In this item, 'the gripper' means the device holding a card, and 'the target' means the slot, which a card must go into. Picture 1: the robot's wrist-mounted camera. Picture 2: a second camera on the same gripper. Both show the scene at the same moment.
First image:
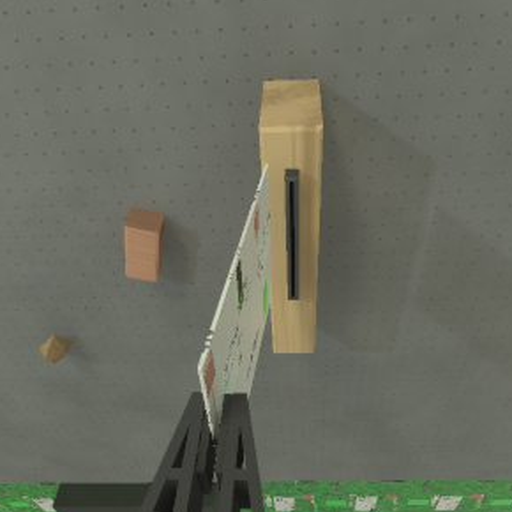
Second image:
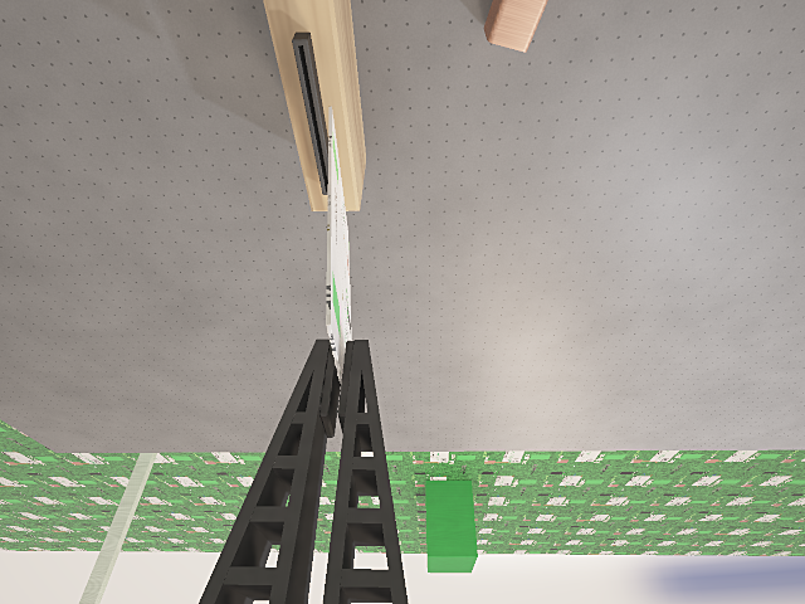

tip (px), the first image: (269, 237)
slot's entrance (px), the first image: (292, 246)
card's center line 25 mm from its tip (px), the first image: (257, 280)
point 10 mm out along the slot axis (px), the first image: (292, 262)
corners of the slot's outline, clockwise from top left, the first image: (289, 184), (293, 184), (295, 296), (291, 296)
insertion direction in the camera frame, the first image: [0.02, -0.76, 0.65]
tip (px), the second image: (340, 177)
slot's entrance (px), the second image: (315, 128)
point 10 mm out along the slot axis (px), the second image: (311, 143)
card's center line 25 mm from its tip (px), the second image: (340, 223)
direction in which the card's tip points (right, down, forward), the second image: [-0.10, -0.78, 0.62]
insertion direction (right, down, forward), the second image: [0.02, -0.76, 0.65]
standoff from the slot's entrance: 11.8 mm
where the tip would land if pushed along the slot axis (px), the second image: (343, 159)
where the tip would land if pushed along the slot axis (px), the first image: (270, 218)

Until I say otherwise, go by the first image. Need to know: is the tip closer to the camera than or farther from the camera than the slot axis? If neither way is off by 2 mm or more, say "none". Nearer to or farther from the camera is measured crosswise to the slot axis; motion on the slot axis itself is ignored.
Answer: closer

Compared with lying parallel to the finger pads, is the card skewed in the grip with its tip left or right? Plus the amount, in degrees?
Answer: 6 degrees right

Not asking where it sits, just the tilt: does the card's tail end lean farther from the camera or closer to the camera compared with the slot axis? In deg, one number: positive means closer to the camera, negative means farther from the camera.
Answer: 2

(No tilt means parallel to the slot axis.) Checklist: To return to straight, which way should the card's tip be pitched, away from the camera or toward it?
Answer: The tip should be pitched 2° toward the camera.

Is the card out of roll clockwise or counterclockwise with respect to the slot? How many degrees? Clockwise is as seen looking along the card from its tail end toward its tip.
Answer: 1 degree clockwise

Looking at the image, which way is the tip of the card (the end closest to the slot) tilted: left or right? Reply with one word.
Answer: right

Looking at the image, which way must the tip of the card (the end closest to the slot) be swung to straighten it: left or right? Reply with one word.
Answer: left

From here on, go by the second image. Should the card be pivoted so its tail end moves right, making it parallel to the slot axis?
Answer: no

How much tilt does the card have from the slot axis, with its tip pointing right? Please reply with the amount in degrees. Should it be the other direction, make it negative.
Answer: -7
